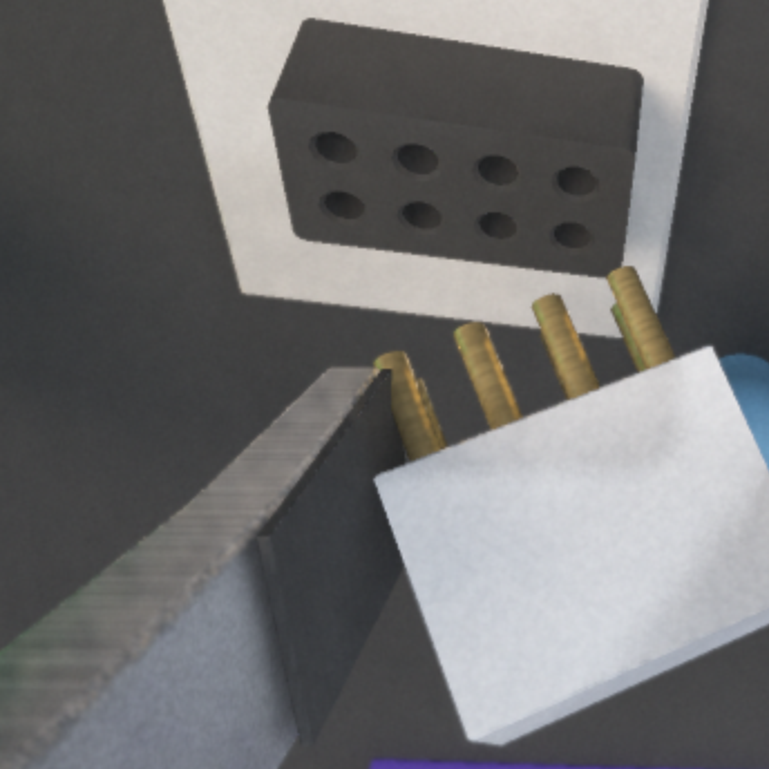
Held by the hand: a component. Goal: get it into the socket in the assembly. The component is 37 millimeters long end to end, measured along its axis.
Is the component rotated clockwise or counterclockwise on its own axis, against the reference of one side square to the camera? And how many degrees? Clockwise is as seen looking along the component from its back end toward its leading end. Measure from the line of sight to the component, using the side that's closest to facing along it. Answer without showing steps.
1.1 degrees clockwise
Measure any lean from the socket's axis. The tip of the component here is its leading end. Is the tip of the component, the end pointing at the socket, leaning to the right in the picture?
No
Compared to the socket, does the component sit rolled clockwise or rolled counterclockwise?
counterclockwise
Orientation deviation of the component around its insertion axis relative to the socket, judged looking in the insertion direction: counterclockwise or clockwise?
counterclockwise
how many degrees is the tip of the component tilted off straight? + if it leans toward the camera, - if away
+11.6°
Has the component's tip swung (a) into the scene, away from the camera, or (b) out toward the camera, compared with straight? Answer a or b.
b
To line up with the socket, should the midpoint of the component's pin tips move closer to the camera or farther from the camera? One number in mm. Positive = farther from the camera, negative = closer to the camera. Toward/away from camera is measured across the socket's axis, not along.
-4
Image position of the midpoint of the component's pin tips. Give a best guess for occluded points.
(513, 330)
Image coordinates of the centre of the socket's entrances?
(458, 196)
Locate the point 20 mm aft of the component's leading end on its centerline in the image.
(585, 505)
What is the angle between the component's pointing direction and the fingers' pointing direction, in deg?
52.6
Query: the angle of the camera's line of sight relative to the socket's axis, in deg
45.0
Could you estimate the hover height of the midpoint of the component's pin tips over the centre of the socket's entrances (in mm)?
13
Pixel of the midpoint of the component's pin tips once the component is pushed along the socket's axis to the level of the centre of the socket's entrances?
(529, 240)
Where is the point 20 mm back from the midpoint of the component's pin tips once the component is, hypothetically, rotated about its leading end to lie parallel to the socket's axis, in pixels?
(484, 496)
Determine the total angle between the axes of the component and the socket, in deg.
31.5
